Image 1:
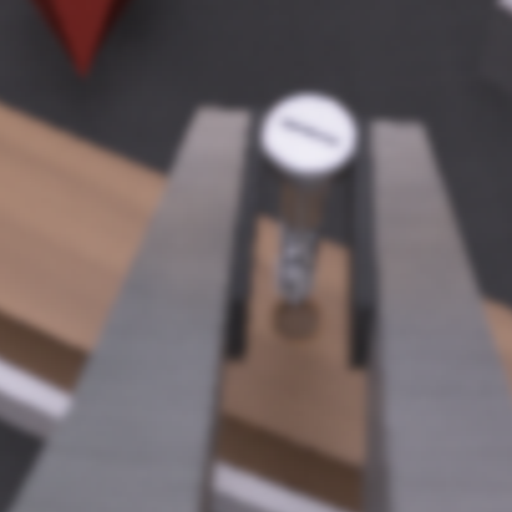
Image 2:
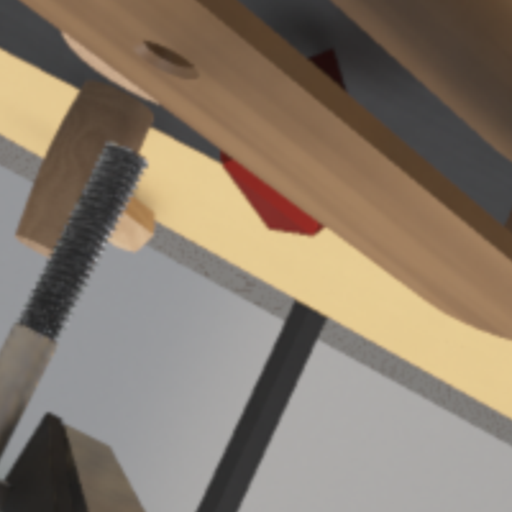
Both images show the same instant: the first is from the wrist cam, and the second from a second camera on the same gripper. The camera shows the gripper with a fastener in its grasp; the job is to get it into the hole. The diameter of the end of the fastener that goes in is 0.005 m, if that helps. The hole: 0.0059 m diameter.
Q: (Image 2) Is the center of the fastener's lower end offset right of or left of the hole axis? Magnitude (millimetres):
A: right, 0.9 mm

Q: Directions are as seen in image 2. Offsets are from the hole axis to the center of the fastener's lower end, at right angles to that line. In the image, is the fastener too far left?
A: No
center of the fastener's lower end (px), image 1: [294, 284]
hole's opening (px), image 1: [298, 318]
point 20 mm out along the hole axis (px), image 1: [305, 255]
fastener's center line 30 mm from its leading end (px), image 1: [306, 172]
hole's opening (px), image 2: [165, 60]
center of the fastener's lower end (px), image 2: [128, 152]
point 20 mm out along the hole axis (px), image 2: [77, 232]
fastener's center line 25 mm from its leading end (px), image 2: [15, 375]
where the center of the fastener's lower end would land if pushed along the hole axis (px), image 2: [172, 65]
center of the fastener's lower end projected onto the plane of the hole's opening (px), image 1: [291, 315]

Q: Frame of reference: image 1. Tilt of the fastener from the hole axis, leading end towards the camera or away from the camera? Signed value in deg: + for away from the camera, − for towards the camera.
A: 0
